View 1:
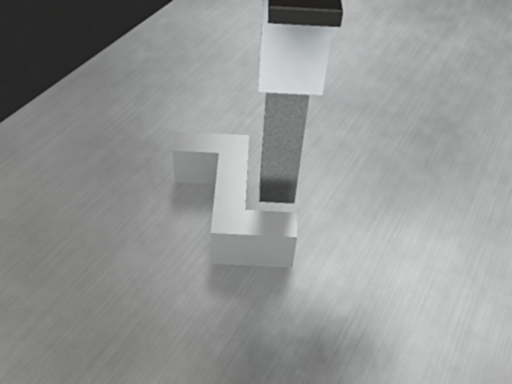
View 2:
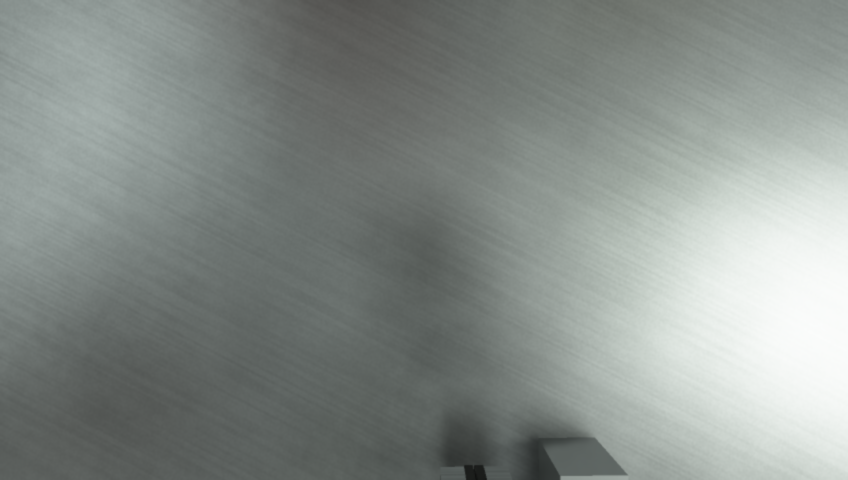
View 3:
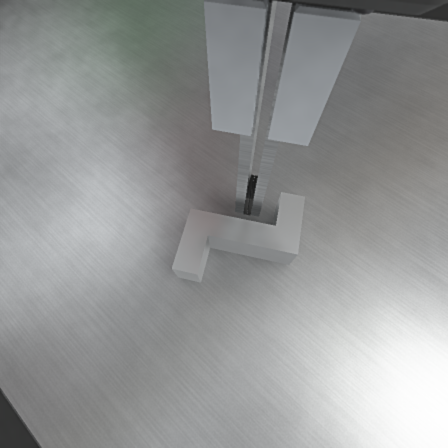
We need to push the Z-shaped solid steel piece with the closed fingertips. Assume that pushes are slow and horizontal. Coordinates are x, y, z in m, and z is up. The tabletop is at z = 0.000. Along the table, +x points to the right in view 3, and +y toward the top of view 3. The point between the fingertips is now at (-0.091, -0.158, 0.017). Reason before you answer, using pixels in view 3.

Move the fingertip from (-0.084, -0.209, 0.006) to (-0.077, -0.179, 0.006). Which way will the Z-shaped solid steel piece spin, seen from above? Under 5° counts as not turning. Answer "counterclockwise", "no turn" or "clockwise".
Center of mass: (241, 237)
Path: (262, 281) to (269, 237)
Looking along the push, its line passes 0.019 m right of the center of mass.
Pushing on the right turns it counterclockwise.
Answer: counterclockwise
